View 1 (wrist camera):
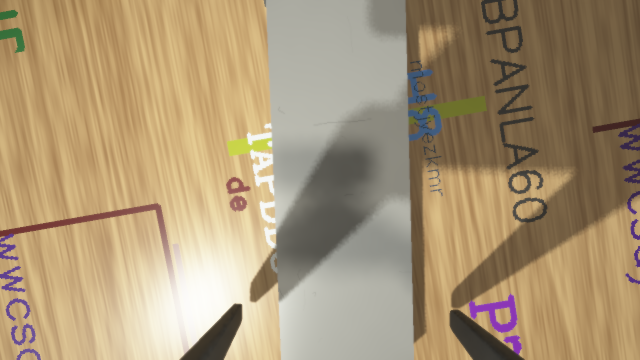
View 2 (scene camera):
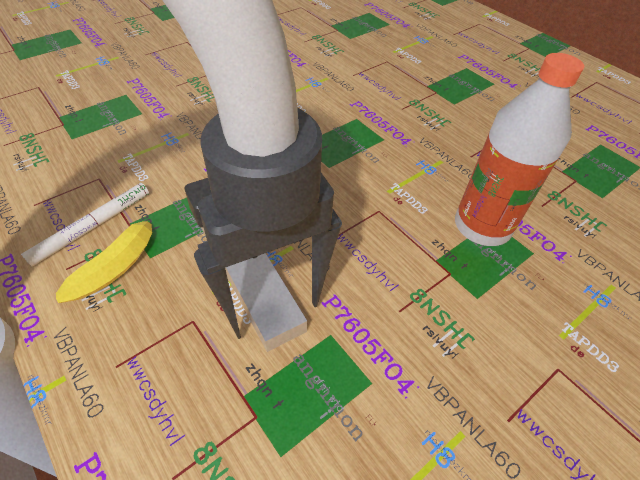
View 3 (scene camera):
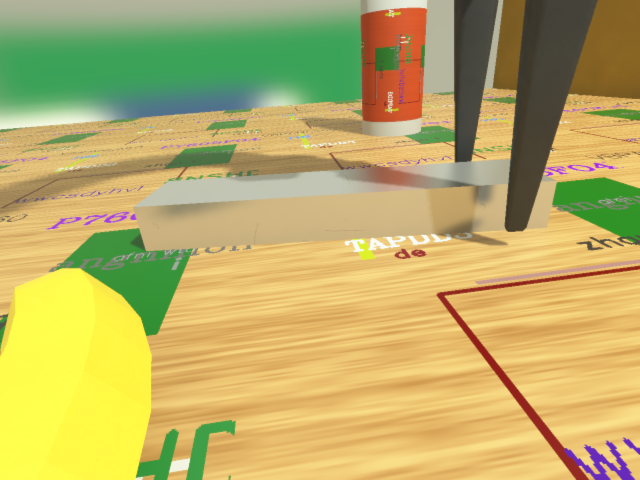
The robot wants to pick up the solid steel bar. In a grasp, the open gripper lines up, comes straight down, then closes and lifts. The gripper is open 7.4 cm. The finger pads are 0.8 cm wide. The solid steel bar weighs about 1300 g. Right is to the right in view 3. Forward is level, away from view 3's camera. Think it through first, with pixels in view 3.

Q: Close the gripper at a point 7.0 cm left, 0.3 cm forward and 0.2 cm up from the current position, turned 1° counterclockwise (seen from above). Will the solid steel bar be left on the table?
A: Open fingertips: (342, 231) and (341, 181)
Their height above the table: 1.0 cm
Way in: clear.
The fingers overlap it by 1.2 cm from their tips.
Width at the pads: 4.1 cm
Once gripped, the pads press on it head-on.
Weight: about 1300 g
Center of mass: (339, 202), 0.1 cm horizontally from the middle of where it's gripped
The pads can hold that.
Answer: No.
